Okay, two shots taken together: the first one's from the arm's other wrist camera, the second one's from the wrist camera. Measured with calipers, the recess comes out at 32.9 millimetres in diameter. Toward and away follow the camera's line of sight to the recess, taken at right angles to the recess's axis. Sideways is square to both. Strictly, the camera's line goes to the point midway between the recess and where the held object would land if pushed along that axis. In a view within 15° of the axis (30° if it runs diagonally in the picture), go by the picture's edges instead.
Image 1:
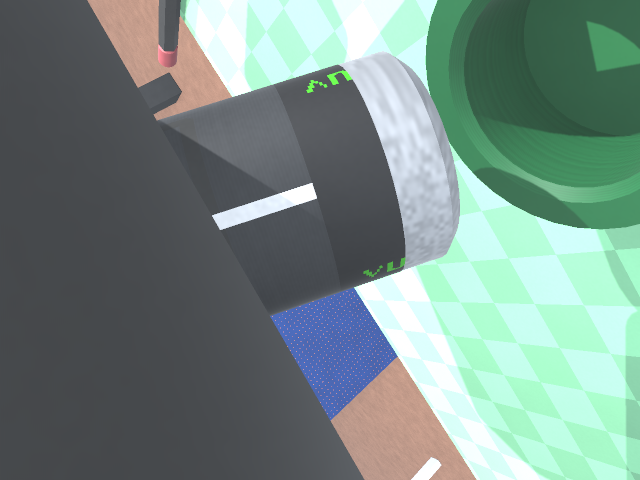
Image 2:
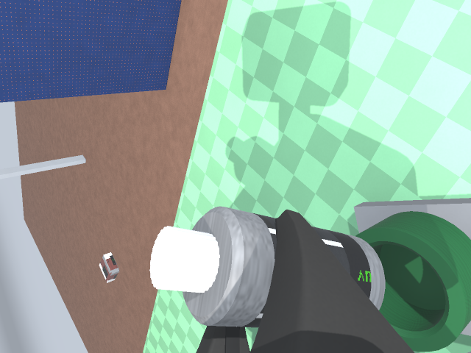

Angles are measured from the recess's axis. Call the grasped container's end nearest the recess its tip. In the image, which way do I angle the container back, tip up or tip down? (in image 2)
Tip up
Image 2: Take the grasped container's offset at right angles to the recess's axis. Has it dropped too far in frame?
No
